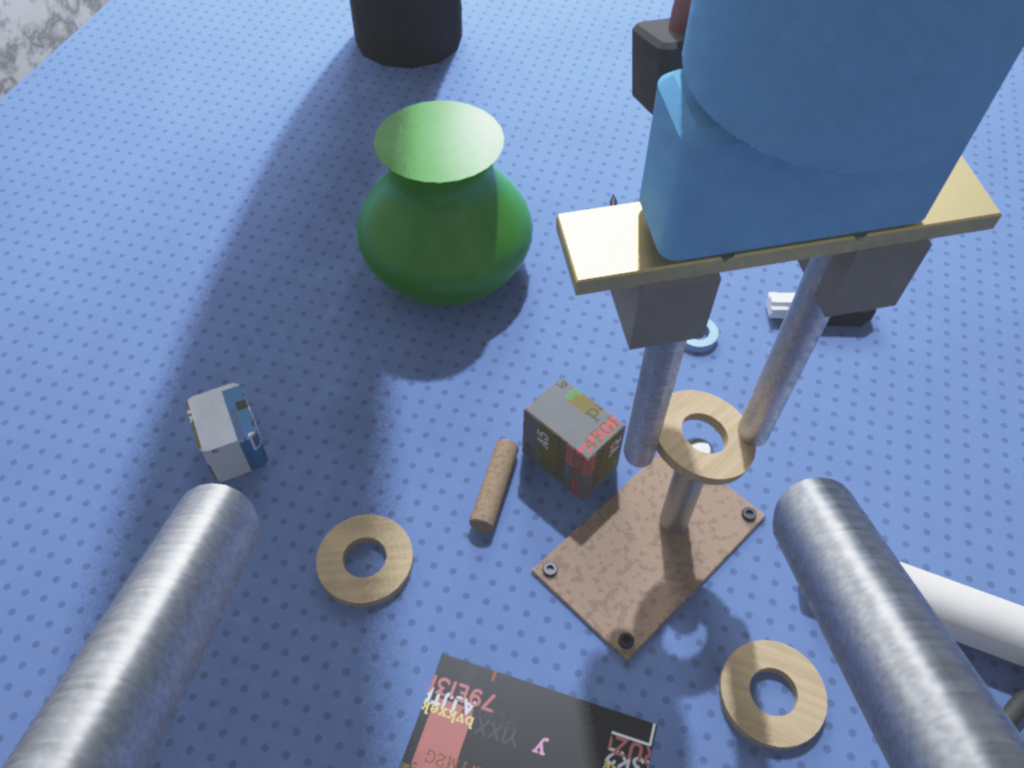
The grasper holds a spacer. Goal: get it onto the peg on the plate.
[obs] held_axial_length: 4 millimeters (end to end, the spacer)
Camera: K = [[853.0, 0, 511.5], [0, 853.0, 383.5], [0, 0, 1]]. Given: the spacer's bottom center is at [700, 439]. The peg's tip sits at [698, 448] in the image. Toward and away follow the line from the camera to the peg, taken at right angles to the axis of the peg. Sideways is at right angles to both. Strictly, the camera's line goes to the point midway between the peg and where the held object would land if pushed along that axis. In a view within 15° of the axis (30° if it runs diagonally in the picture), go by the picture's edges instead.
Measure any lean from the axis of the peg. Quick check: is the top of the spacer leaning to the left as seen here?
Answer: No.

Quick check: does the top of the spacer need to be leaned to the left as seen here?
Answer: Yes.

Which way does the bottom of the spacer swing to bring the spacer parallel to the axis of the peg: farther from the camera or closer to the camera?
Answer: farther

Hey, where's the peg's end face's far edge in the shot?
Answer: [701, 439]

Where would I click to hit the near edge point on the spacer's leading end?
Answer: [688, 479]

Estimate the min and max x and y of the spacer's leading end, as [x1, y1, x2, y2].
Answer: [649, 397, 750, 485]

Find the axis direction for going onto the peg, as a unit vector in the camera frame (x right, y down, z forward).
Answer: [-0.01, 0.60, 0.80]

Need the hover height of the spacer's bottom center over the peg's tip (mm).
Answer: 5.8

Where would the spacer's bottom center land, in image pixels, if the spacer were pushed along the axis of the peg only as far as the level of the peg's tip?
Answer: [697, 448]
